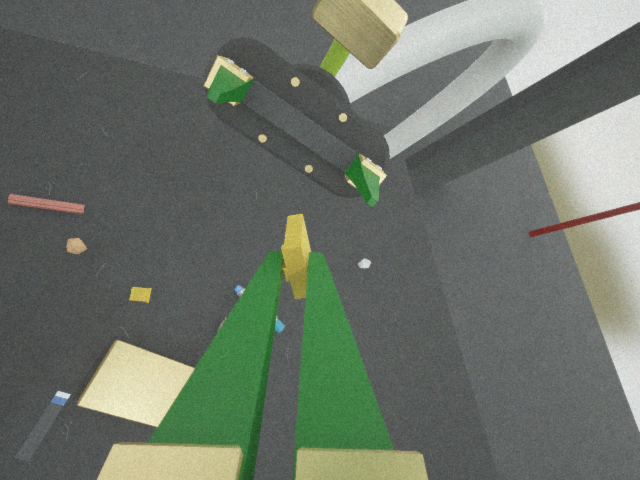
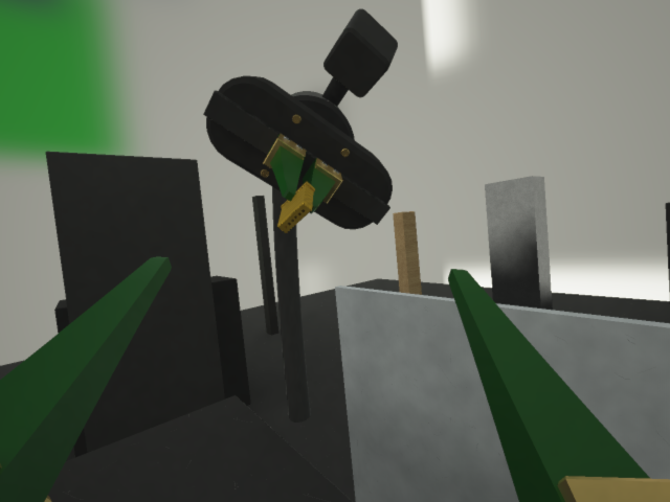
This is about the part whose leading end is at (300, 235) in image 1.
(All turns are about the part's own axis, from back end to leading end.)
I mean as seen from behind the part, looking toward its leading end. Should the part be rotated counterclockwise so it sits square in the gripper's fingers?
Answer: No
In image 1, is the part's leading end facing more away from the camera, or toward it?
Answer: Away
